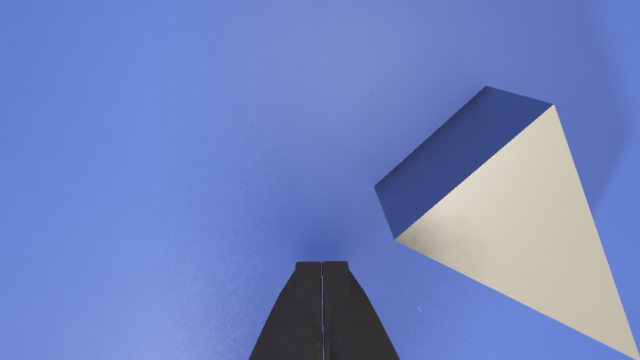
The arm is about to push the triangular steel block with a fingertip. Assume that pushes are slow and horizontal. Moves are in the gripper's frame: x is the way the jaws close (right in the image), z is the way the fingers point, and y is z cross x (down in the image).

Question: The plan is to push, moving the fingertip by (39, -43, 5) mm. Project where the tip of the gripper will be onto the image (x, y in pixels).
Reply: (433, 154)

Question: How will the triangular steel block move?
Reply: It slides, and turns clockwise by about 35° (seen from above).

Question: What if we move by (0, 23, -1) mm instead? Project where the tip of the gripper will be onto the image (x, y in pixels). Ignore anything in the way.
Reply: (322, 317)
